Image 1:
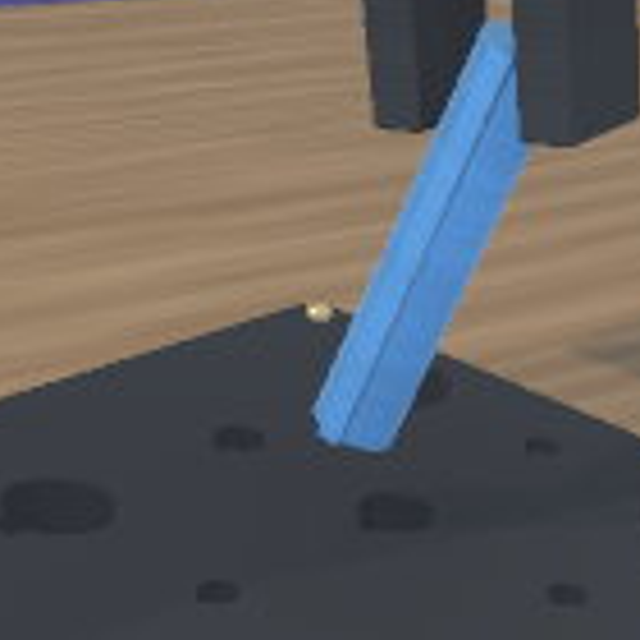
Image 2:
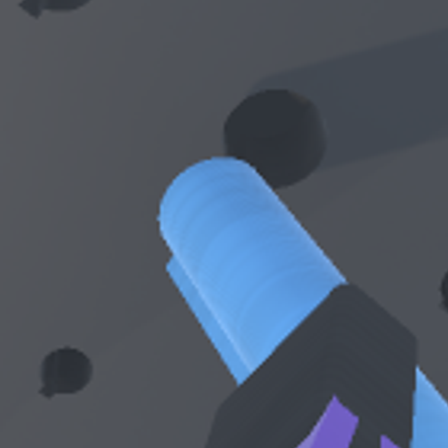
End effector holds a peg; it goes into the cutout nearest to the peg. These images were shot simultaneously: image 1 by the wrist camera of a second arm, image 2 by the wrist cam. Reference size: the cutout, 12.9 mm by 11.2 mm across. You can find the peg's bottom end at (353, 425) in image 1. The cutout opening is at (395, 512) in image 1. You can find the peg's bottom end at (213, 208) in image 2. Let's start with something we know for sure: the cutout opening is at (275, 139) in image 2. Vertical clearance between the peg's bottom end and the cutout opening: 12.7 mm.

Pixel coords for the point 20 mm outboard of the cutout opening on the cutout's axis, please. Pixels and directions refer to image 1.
(414, 370)

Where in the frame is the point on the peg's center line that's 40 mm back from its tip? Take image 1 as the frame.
(482, 143)

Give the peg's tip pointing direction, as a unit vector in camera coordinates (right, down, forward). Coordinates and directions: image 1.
[-0.39, 0.75, 0.53]

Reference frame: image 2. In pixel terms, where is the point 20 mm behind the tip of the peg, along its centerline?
(289, 312)

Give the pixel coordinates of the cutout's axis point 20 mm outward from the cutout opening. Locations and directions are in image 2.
(293, 217)

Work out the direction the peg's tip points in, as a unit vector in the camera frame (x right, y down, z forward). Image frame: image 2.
[-0.46, -0.34, 0.82]

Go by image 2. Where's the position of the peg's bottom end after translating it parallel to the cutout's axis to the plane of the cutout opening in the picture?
(207, 160)

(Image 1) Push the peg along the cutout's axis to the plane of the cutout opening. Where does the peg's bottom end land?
(342, 514)

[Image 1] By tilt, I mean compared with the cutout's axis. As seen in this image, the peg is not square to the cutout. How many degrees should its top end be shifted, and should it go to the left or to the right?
16 degrees, to the left

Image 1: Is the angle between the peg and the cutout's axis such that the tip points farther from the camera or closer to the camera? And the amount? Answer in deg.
Farther, 3°

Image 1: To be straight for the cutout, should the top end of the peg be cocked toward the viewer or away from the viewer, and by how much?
Away from the viewer, 3°

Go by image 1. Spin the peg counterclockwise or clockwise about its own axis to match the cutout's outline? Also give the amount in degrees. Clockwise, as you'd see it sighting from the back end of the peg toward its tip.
Clockwise, 11°

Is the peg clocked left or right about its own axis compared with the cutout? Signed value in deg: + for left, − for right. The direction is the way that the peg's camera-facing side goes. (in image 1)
-11

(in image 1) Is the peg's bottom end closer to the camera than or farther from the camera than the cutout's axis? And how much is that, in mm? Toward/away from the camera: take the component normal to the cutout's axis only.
Closer, 3 mm

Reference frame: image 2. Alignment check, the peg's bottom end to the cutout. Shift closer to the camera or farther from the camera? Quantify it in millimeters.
Closer, 1 mm

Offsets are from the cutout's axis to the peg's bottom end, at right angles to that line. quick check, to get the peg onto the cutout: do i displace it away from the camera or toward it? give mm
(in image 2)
toward the camera, 1 mm
